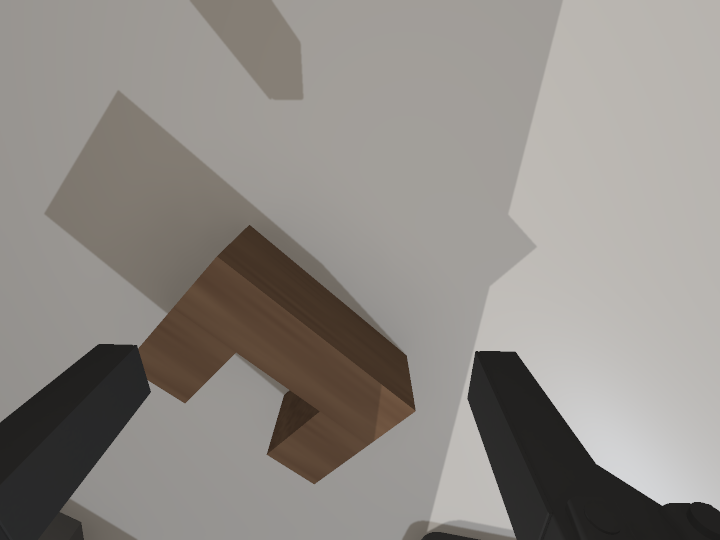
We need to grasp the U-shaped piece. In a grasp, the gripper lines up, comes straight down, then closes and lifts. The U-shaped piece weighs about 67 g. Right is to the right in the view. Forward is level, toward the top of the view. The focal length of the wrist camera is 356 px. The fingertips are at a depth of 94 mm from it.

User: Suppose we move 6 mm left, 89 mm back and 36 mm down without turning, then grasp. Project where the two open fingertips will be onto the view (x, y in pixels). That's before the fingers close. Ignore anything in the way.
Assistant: [223, 472] and [411, 477]

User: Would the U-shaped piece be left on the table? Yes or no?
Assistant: Yes

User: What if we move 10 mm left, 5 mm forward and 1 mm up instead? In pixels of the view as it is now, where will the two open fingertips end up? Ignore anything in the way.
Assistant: [99, 357] and [436, 363]

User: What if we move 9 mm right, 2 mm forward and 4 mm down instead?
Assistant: [184, 352] and [501, 358]
